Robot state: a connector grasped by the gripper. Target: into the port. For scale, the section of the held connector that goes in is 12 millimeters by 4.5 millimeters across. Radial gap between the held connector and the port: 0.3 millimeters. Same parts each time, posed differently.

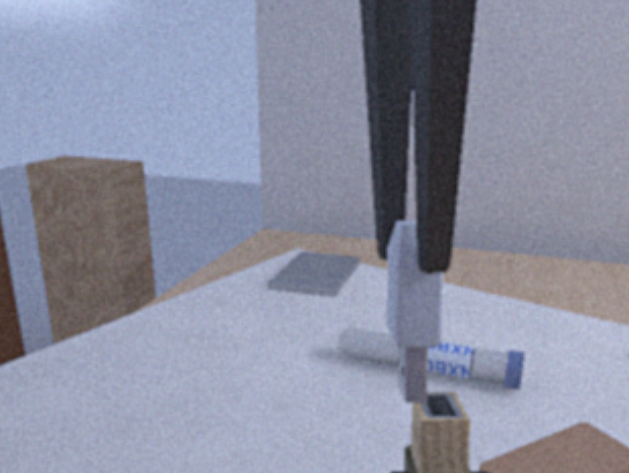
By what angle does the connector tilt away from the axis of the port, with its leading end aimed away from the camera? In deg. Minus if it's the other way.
1

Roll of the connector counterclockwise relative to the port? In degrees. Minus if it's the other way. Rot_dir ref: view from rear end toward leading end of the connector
2

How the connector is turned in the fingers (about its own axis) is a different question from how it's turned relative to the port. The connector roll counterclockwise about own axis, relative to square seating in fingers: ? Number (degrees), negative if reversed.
-15

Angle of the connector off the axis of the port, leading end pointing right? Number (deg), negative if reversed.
0

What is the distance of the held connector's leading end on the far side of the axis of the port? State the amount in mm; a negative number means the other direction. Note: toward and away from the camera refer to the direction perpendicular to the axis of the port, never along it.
-1.0

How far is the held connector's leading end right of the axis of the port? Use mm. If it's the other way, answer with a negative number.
-5.8

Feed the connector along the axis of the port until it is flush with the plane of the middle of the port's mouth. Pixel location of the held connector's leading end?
[411, 405]

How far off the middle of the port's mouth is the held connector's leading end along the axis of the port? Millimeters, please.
2.6 mm

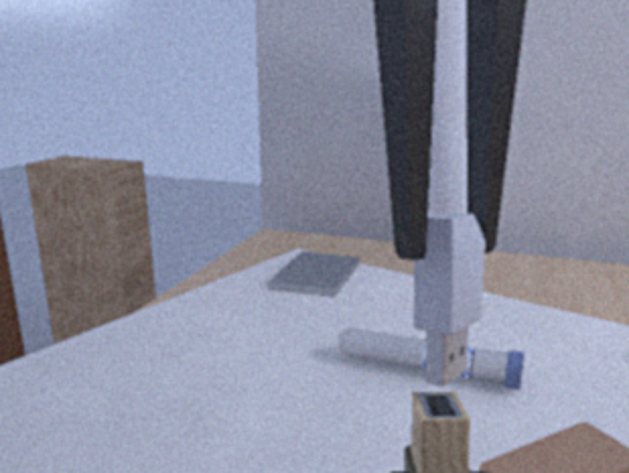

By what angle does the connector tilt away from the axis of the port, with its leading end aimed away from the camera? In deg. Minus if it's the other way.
3

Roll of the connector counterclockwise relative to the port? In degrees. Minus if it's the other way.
-35

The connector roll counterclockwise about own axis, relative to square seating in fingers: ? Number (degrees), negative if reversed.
17

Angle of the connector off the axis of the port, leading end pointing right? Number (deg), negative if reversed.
0

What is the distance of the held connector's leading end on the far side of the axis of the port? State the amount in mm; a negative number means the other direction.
7.5

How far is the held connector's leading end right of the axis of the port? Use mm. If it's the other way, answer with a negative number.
1.4

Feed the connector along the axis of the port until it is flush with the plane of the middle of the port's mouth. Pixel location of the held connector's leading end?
[446, 393]

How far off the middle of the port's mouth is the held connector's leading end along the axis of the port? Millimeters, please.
3.8 mm

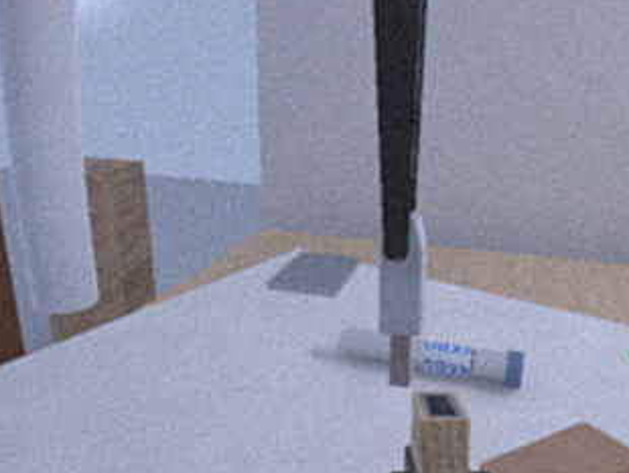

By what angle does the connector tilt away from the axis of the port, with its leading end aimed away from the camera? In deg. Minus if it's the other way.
5

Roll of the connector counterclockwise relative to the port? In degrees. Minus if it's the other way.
-9

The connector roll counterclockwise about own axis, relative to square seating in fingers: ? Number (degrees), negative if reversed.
0

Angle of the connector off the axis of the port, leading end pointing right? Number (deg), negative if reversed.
0

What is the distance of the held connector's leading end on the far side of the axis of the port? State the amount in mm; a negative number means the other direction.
5.5

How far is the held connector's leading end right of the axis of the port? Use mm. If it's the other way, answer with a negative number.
-8.2

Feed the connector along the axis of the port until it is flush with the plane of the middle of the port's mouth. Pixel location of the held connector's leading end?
[401, 394]

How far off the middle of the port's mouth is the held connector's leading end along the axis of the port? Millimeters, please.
4.0 mm

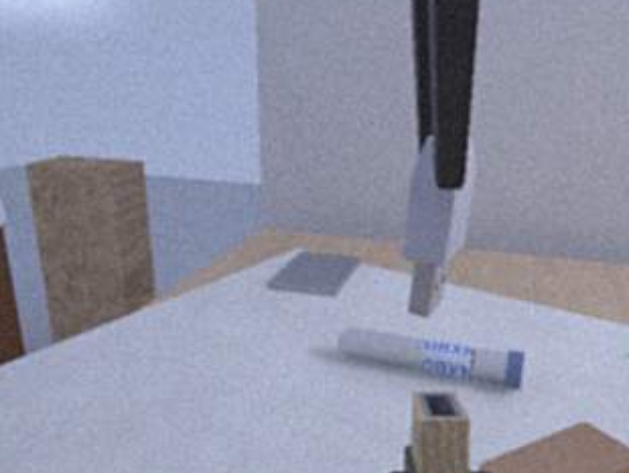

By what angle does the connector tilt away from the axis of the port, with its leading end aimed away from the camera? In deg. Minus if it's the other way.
13

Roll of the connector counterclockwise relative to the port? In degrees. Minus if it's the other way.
-23

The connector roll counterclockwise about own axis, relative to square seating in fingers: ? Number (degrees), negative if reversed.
-24

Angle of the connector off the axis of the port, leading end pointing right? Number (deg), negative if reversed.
-7

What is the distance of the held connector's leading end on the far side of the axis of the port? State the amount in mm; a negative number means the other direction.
3.3

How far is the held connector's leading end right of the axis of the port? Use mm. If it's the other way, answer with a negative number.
-3.2

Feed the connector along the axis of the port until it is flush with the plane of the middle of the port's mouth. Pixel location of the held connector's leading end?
[424, 398]

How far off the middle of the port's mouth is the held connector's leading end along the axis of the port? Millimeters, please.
20.3 mm

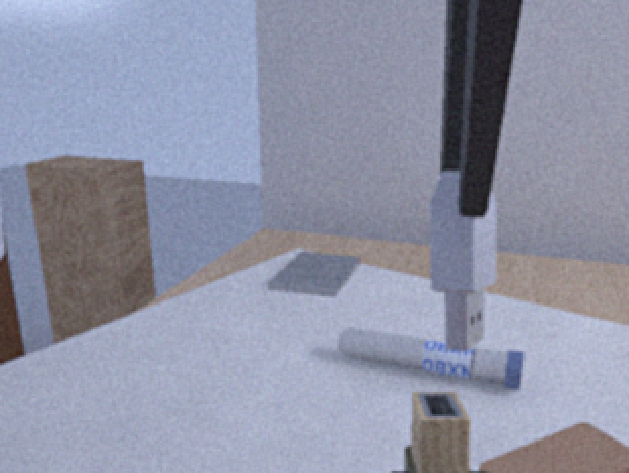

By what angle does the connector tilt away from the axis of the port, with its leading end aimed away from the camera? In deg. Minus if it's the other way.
-1

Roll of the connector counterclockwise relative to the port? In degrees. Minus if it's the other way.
-29

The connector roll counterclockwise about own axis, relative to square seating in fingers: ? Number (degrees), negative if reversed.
-29

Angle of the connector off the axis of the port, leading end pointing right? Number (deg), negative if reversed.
2

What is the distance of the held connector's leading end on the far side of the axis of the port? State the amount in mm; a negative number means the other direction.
1.9

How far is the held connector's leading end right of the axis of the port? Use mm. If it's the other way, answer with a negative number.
5.0

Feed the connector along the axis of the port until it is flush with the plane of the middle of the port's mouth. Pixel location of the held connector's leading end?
[463, 403]

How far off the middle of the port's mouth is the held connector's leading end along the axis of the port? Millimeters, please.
12.7 mm

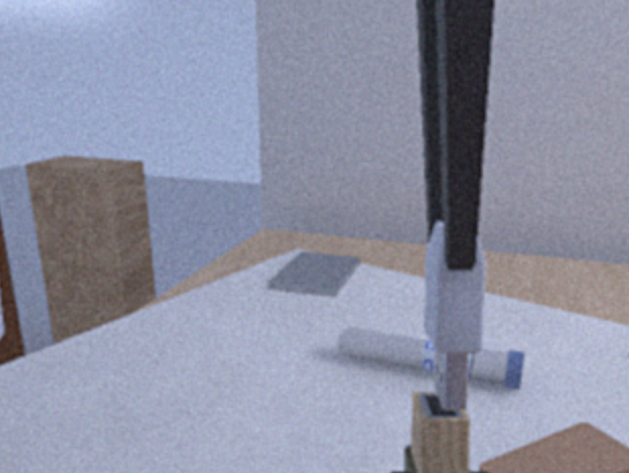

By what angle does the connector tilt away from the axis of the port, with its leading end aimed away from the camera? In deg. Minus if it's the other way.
1

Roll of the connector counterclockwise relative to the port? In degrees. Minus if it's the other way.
0

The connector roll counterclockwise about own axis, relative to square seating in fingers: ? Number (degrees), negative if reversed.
0

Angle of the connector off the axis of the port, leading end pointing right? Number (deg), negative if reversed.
0

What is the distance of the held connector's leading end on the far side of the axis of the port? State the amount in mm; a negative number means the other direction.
-3.4

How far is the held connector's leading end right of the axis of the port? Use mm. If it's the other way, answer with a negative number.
2.1

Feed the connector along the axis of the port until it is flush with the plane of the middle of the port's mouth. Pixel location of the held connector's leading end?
[449, 411]

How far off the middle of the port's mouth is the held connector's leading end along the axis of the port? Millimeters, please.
2.5 mm

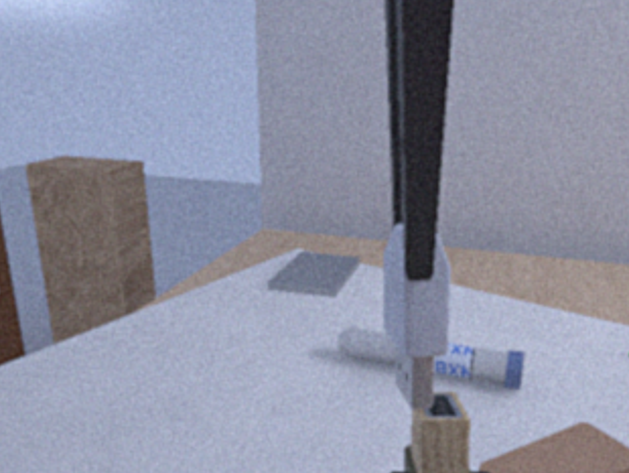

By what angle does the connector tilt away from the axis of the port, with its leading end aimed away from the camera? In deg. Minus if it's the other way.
8

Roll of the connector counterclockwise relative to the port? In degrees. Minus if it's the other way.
11

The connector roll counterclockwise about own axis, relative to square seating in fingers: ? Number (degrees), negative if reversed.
10

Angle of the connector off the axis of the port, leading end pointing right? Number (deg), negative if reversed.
0

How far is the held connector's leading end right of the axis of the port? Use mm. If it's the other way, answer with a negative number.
-5.4

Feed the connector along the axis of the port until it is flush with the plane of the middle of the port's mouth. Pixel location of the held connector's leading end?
[413, 404]

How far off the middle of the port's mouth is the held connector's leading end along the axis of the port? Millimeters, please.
1.9 mm

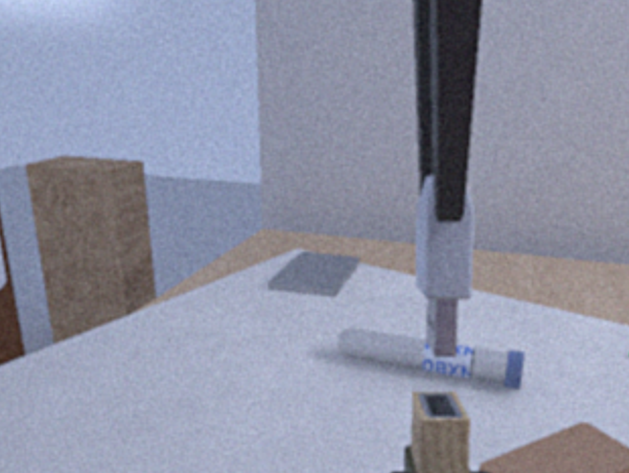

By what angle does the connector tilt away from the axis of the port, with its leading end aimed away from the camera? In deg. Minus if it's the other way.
0

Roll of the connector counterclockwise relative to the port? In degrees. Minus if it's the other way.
0

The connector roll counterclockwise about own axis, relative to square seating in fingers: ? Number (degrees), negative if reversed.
0

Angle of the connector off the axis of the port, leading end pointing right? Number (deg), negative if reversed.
0

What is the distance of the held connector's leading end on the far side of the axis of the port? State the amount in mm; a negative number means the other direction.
0.0

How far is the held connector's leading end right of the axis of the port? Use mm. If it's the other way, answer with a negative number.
0.0

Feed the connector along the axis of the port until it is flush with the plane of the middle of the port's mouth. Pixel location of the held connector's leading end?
[439, 405]

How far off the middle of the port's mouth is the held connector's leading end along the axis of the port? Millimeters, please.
11.8 mm
